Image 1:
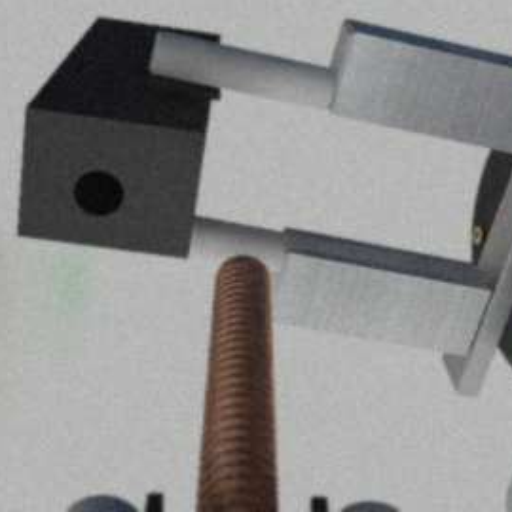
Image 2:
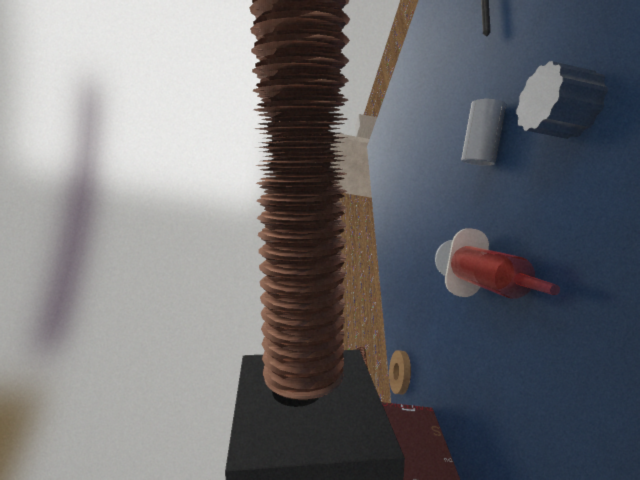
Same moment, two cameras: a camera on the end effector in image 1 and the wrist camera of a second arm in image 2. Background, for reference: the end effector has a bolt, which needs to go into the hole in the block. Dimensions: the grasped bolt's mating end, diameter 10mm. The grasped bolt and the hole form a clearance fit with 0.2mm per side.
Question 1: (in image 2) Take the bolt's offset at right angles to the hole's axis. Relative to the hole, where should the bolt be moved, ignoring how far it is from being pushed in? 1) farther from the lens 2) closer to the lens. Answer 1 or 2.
1
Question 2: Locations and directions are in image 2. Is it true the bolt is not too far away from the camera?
Yes
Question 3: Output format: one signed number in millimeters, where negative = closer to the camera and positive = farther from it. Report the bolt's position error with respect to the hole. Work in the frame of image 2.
-29.8
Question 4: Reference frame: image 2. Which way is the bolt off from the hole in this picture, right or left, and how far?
Right, 1.0 mm
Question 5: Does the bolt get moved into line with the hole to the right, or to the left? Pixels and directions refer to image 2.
left
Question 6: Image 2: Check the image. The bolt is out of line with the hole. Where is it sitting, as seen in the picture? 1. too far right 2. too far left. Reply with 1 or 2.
1
